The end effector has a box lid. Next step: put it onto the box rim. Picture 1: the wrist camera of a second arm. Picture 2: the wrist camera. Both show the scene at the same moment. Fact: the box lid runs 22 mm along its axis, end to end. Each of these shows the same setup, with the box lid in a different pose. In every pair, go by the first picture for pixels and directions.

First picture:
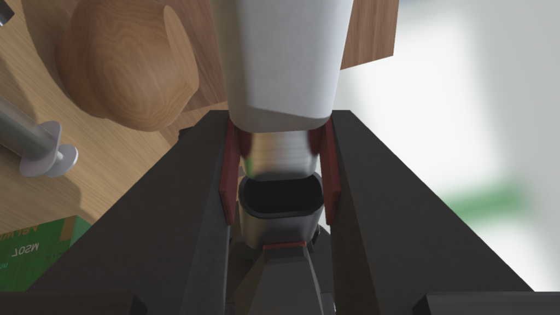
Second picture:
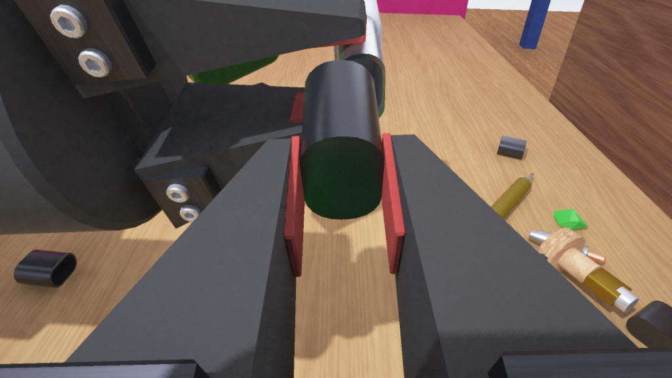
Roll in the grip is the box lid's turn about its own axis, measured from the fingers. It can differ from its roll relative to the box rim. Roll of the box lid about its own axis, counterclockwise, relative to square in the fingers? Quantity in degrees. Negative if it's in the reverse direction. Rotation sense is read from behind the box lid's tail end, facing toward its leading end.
0.0
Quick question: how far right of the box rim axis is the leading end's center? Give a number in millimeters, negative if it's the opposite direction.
0.9
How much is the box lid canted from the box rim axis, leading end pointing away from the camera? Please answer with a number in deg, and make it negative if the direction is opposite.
0.3
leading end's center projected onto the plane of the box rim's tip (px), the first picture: [283, 179]
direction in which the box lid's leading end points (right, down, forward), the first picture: [0.06, -0.57, -0.82]

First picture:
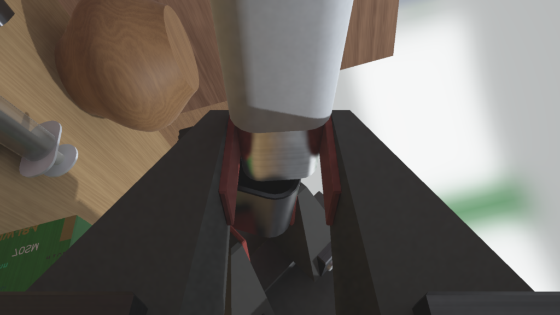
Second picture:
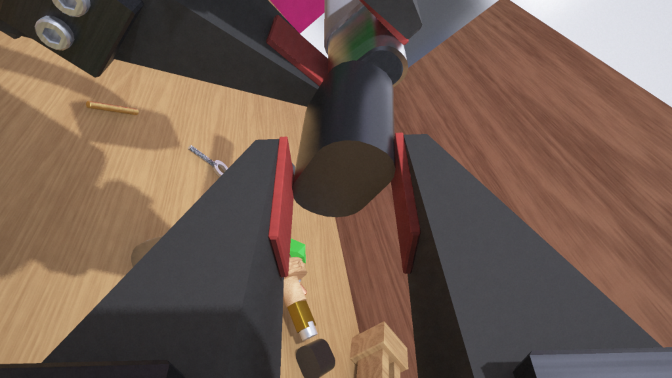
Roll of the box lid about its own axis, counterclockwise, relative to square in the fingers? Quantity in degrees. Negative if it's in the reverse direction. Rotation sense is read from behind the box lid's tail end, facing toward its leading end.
-29.9
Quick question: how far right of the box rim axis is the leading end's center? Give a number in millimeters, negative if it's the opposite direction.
-5.5
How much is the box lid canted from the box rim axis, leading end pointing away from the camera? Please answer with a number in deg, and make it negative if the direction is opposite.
2.1
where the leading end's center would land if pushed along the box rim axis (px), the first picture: [256, 163]
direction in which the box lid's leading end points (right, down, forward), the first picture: [0.09, -0.60, -0.79]

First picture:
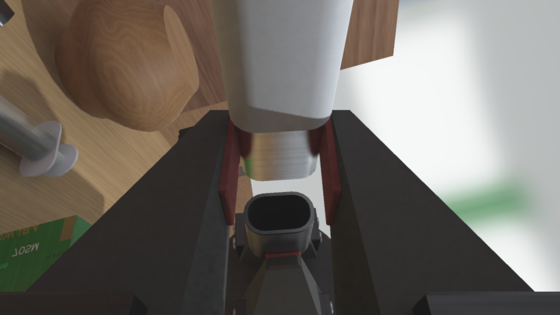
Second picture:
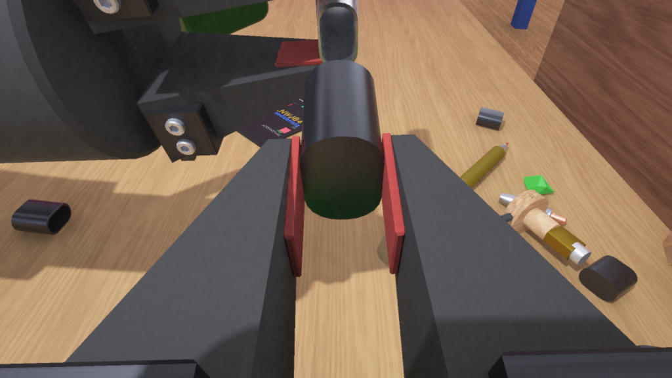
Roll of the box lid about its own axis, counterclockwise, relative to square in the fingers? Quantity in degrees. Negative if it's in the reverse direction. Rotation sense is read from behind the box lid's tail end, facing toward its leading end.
0.0
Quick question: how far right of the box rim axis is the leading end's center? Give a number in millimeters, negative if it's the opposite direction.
0.0
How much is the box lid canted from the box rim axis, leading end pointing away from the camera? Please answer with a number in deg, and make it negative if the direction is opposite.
0.0
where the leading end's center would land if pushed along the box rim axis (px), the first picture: [279, 161]
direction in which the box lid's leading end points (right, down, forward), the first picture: [0.01, -0.57, -0.82]

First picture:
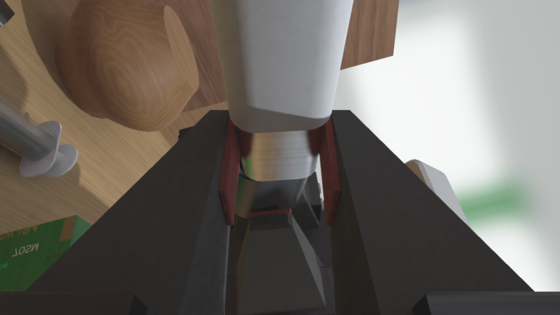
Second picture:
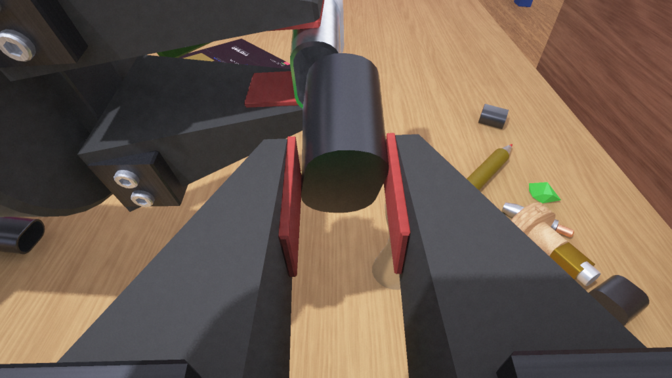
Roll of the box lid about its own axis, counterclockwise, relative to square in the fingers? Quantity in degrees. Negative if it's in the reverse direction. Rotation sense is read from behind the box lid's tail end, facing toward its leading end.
-10.3
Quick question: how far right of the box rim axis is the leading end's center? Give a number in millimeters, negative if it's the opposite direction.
-1.7
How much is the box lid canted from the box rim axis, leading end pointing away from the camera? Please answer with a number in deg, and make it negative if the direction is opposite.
0.3
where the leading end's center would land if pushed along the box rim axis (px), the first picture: [272, 147]
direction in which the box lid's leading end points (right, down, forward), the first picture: [0.14, -0.57, -0.81]

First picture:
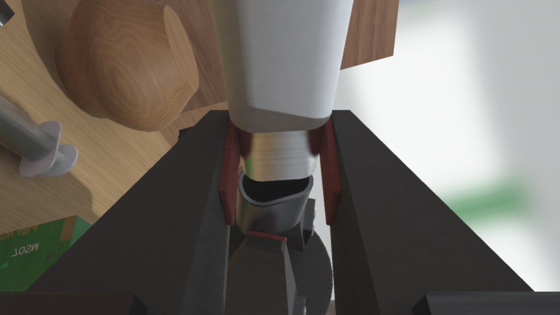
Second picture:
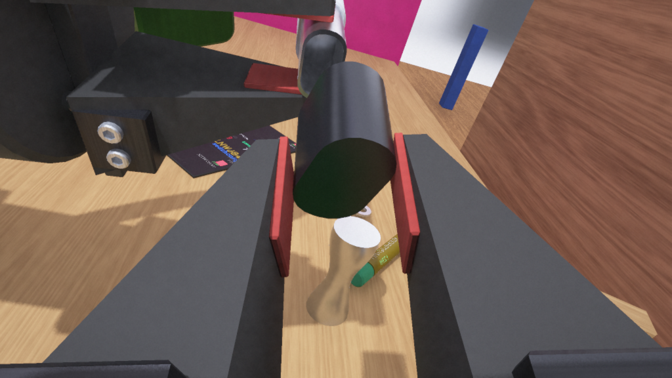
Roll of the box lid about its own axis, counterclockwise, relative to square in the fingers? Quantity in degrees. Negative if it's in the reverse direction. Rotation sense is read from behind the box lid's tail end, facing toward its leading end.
-29.8
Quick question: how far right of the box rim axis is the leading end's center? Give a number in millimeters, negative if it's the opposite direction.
-0.9
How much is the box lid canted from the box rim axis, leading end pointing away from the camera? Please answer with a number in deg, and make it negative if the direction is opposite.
1.0
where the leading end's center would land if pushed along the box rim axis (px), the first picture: [276, 149]
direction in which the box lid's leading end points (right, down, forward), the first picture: [0.12, -0.58, -0.80]

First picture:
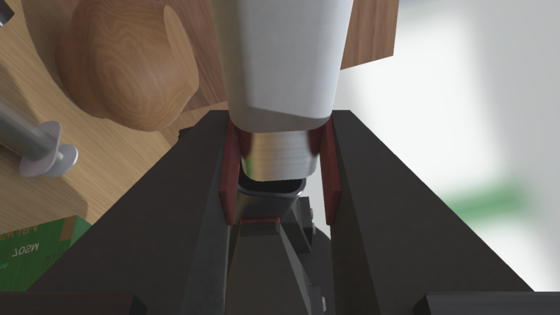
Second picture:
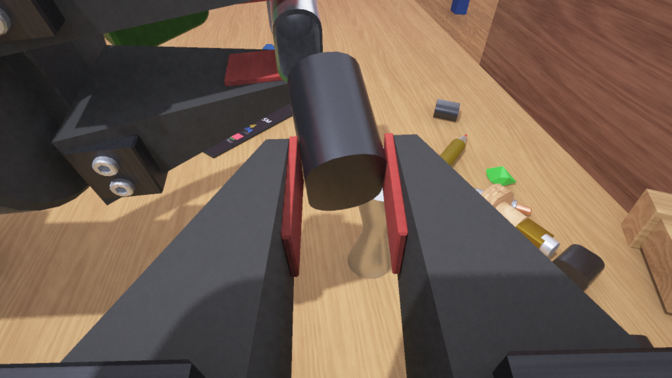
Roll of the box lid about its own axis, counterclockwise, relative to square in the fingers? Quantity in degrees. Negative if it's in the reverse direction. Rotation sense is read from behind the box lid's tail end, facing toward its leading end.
-2.2
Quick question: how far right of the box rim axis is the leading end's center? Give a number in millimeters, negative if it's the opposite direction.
-2.9
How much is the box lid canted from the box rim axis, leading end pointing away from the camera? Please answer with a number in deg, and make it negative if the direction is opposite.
-2.6
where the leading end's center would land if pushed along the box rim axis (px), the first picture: [267, 149]
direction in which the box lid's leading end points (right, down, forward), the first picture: [0.25, -0.52, -0.82]
